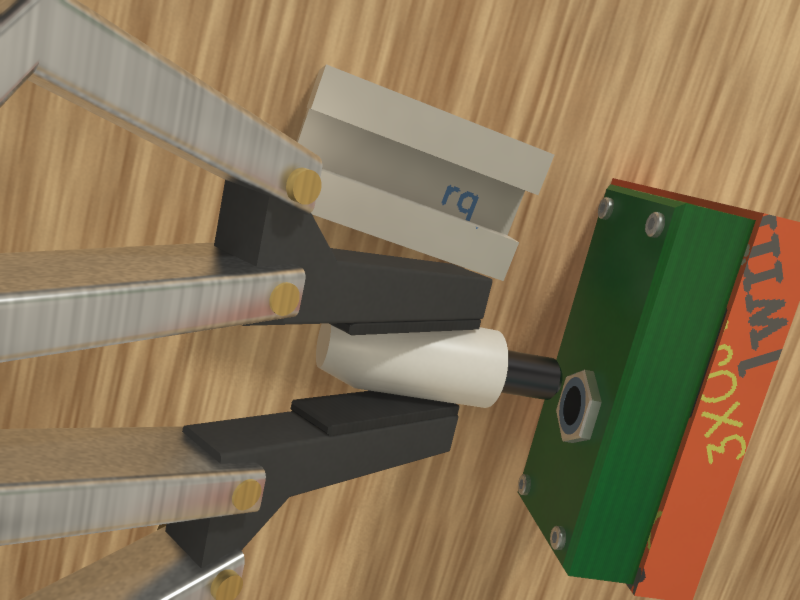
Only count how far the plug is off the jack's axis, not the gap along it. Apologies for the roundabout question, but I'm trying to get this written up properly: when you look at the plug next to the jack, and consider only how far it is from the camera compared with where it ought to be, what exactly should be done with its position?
Move it farther from the camera
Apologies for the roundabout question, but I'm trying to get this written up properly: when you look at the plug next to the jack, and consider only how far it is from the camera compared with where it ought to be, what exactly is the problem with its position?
It's too close to the camera
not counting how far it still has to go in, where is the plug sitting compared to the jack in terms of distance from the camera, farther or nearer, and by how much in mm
nearer, 17.7 mm
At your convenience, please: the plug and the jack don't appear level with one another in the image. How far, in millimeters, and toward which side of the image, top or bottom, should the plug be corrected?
Toward the bottom, 4.6 mm
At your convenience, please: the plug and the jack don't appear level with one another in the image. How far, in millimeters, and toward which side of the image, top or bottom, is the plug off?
Toward the top, 4.6 mm
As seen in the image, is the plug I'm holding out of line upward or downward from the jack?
upward
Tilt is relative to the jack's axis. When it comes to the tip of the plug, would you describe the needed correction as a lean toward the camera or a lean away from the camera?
Toward
